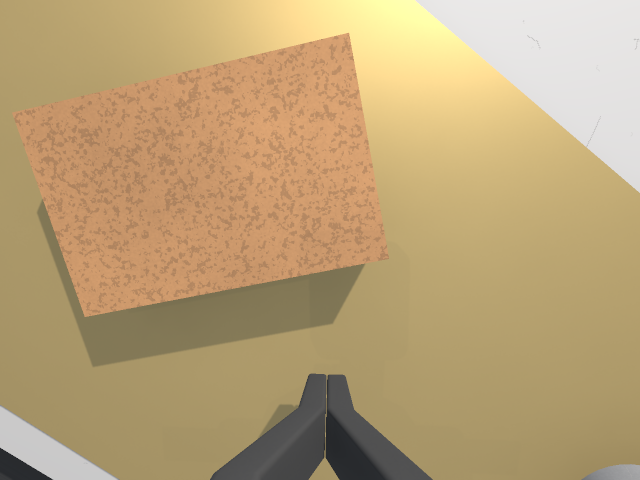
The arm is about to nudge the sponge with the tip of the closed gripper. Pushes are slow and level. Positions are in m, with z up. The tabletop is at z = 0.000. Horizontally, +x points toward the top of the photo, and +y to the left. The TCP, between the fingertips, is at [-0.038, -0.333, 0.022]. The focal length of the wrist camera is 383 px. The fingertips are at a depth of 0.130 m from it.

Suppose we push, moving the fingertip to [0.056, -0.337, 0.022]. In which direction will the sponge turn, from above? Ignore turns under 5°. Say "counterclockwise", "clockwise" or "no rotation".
counterclockwise

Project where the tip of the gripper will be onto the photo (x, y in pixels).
[341, 106]

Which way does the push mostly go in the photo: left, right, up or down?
up

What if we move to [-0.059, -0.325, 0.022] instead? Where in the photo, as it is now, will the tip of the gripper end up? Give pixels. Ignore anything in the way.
[304, 450]
